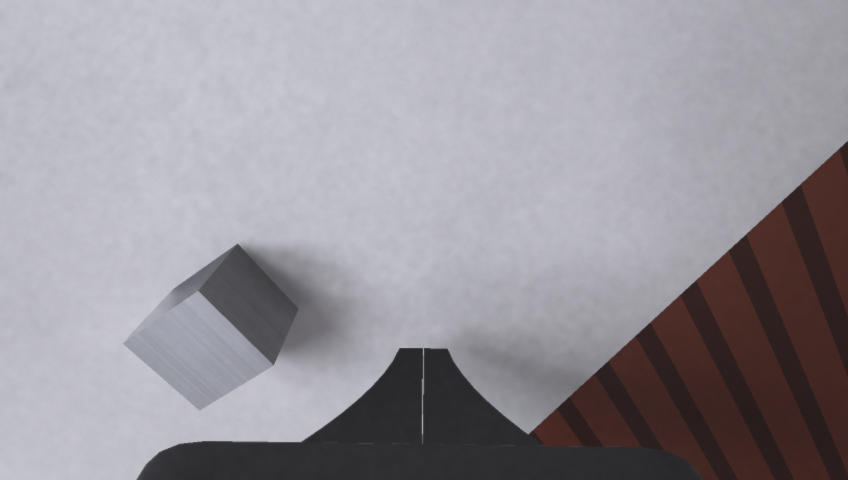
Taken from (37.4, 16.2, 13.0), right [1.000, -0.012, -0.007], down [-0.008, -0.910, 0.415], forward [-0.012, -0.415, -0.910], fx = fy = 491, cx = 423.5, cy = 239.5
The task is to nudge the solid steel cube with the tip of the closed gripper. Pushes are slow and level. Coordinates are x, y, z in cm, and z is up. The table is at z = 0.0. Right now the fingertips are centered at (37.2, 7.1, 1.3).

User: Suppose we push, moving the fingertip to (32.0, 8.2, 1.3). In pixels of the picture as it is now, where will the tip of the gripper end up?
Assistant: (241, 325)

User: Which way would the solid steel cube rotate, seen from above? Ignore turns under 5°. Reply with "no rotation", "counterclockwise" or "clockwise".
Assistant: no rotation
